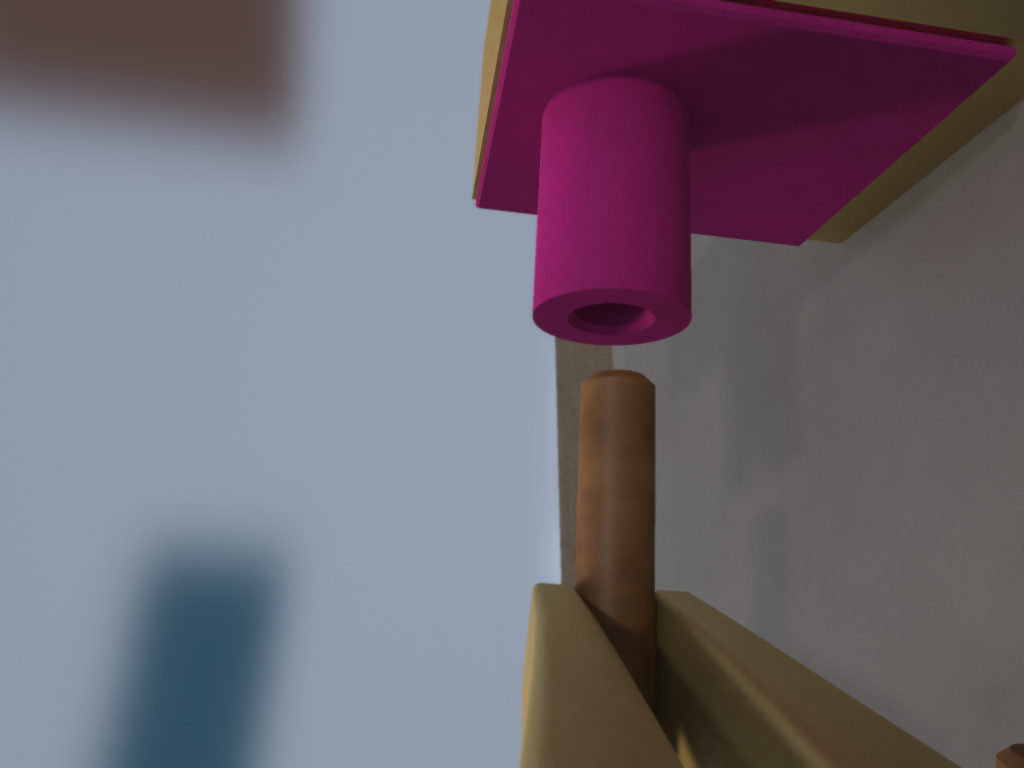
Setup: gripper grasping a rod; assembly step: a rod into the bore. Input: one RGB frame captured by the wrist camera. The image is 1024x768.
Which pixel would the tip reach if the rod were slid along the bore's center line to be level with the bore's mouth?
[619, 319]
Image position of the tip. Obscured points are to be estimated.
[618, 377]
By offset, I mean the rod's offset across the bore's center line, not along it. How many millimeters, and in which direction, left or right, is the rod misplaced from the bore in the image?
1.3 mm, right
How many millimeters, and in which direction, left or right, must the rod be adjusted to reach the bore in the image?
1.3 mm, left
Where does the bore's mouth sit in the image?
[610, 319]
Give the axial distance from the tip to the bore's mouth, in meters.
0.0100
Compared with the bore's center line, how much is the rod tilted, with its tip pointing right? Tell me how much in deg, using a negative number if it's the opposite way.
0
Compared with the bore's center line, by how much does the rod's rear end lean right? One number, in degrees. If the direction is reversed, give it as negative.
0
